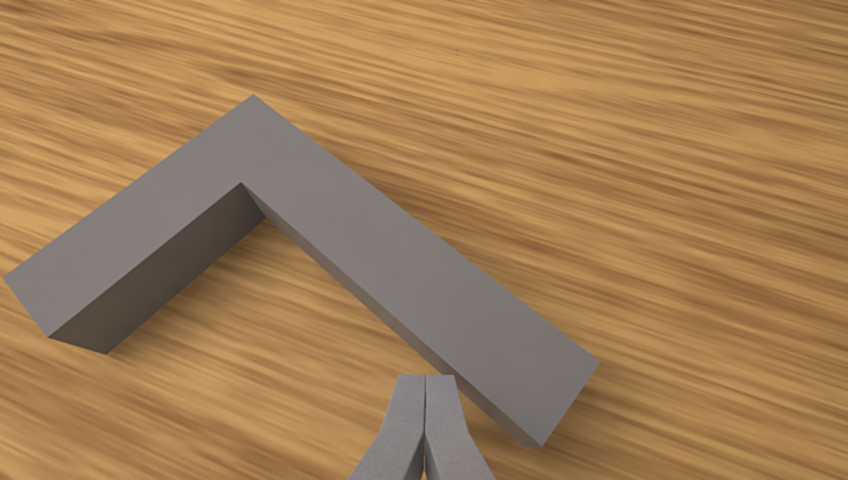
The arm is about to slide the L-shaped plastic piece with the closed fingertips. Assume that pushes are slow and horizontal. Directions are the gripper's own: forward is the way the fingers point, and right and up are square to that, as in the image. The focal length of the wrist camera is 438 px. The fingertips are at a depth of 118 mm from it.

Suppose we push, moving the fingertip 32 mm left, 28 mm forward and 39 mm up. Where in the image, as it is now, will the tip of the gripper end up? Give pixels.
(328, 231)

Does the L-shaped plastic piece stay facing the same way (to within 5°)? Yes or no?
No
